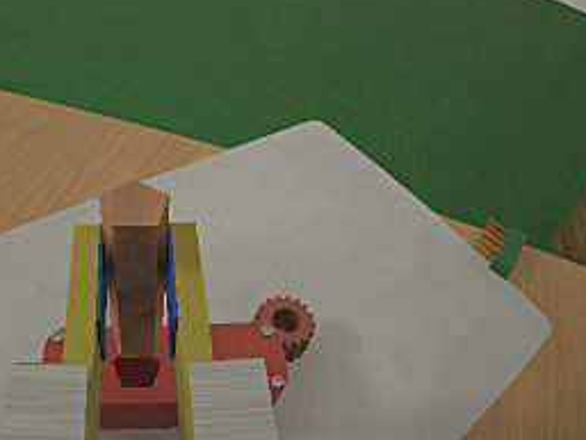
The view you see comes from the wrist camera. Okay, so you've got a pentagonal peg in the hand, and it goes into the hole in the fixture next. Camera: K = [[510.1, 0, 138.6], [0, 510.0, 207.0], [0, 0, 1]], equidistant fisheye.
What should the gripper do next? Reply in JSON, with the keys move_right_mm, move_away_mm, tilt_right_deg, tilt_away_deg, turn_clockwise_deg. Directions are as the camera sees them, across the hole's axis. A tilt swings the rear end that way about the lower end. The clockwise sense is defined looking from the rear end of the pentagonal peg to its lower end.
{"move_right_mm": -0.1, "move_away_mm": -0.1, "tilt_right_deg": 0, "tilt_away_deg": 0, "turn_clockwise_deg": 0}
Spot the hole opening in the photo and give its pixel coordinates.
(137, 367)
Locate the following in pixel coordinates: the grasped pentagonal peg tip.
(137, 338)
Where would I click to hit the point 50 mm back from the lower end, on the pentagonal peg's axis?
(135, 244)
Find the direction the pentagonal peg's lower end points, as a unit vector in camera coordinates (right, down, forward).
[0.01, 0.72, 0.70]
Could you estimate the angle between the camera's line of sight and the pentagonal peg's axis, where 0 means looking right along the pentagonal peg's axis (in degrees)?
31.2°
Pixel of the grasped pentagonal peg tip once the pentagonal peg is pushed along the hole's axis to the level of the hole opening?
(137, 367)
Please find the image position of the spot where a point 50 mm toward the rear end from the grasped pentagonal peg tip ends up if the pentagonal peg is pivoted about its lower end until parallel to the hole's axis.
(135, 244)
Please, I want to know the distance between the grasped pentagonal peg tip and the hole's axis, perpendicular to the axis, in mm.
0 mm
